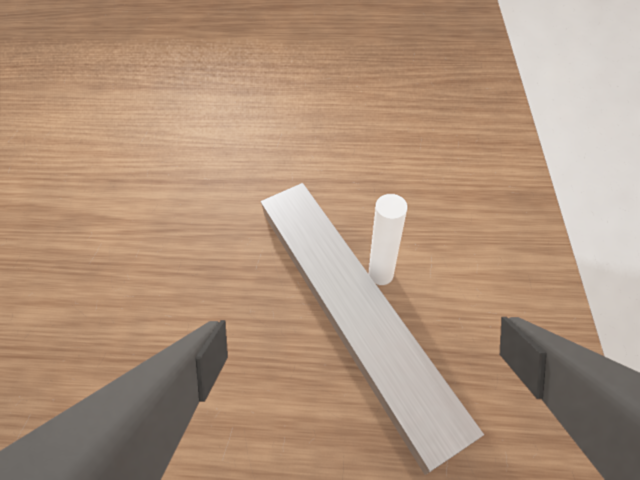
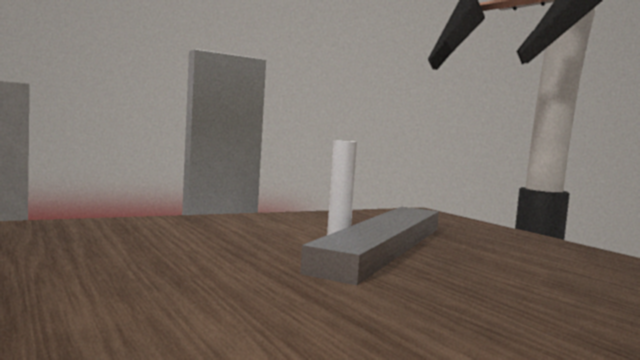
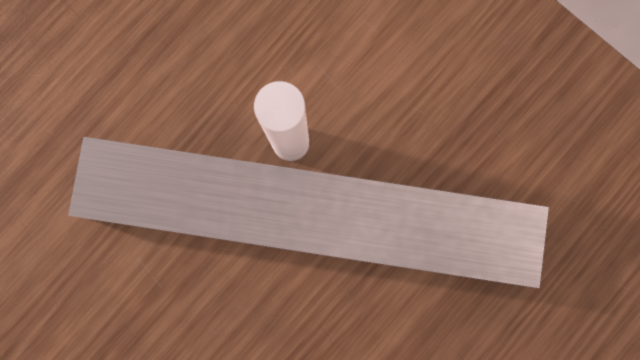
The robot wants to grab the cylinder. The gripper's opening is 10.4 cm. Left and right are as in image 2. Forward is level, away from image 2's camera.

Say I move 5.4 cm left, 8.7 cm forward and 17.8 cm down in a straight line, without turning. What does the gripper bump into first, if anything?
The solid steel bar
